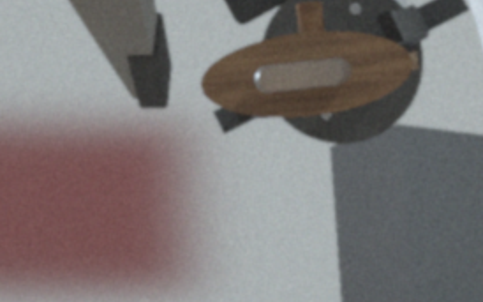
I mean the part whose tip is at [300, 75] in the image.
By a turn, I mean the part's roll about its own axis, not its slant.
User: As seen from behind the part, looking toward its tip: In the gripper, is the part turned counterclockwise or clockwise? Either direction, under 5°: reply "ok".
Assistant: counterclockwise
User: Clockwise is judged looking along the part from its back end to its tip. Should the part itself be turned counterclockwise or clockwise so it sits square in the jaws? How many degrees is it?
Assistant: 20° clockwise
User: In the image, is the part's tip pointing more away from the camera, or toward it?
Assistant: toward
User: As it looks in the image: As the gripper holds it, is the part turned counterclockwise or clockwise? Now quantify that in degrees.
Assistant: 20° clockwise
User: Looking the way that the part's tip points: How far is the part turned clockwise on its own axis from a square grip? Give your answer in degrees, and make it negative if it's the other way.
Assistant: -20
